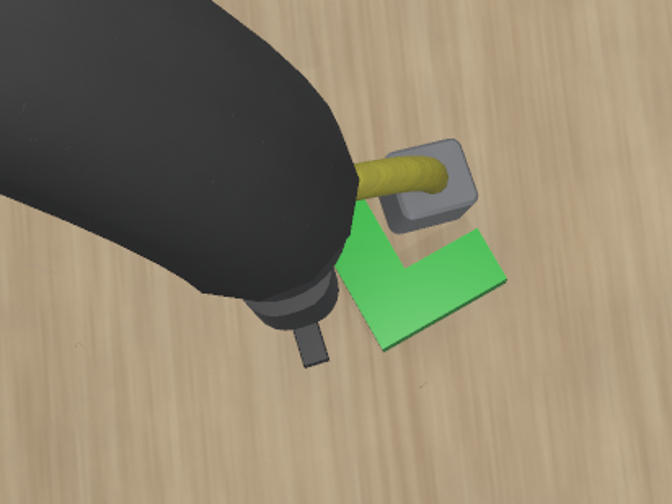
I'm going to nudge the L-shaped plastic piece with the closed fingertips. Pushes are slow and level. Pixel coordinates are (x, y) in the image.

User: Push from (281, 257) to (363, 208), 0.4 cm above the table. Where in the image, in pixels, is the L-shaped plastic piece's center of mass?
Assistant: (398, 269)

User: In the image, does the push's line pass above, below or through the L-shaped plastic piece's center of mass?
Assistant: Above it

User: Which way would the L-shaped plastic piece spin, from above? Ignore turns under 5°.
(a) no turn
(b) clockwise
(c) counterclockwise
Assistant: b
